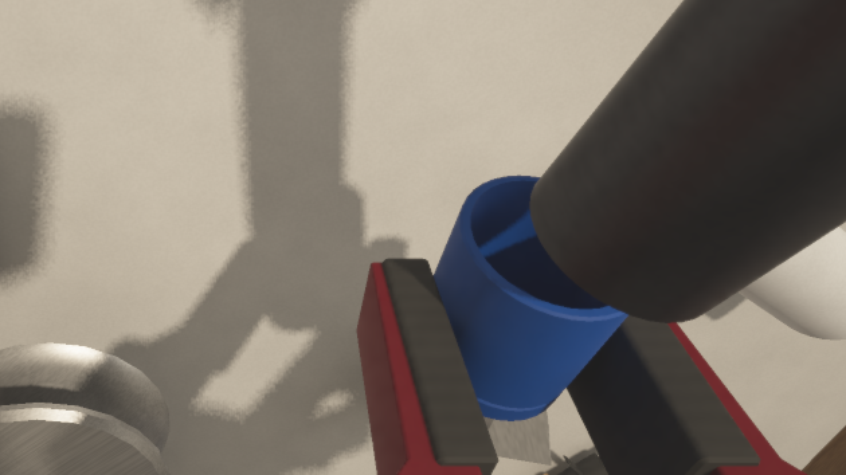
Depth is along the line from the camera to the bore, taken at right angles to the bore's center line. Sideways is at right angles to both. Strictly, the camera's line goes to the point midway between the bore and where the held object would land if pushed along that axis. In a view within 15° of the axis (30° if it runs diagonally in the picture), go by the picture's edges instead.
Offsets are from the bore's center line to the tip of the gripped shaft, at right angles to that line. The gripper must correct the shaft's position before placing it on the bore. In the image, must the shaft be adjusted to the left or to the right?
To the left
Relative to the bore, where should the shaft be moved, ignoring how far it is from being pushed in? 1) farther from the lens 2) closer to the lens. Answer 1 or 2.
1
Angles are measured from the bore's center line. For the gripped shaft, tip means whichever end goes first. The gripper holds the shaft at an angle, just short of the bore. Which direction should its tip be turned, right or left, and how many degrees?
Right, 8 degrees
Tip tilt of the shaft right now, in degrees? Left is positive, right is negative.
+8°
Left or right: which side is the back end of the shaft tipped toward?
Right
